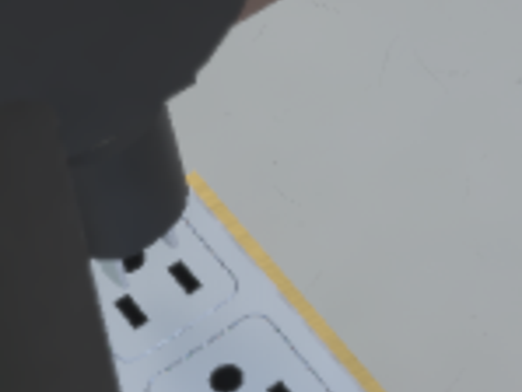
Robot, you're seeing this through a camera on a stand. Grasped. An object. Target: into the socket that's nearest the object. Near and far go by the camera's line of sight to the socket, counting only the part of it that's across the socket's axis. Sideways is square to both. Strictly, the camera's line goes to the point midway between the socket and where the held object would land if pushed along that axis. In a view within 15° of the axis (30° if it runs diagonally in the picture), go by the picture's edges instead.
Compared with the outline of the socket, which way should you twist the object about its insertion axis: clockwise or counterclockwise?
Twist it clockwise.
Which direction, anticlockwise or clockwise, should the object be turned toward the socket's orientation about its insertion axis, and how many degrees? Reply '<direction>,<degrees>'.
clockwise,9
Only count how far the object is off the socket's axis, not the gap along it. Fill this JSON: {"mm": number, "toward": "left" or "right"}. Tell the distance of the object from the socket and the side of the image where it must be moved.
{"mm": 1.8, "toward": "right"}
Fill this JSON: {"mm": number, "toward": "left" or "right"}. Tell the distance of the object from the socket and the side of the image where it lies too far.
{"mm": 1.8, "toward": "left"}
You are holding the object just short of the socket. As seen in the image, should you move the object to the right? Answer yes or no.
Yes
